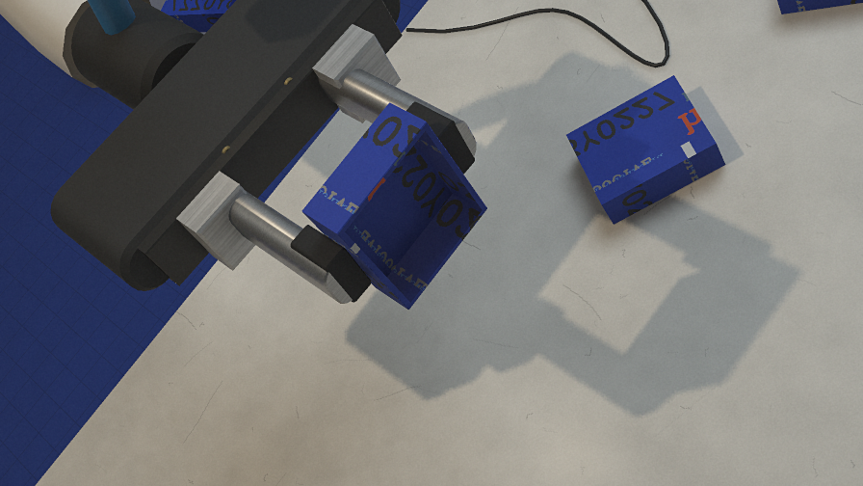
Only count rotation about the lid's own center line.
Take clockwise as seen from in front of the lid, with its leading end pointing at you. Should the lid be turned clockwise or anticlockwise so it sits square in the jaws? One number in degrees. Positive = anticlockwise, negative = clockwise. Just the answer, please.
-3
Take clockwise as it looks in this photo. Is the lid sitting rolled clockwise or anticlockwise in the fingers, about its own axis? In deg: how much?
anticlockwise, 3°
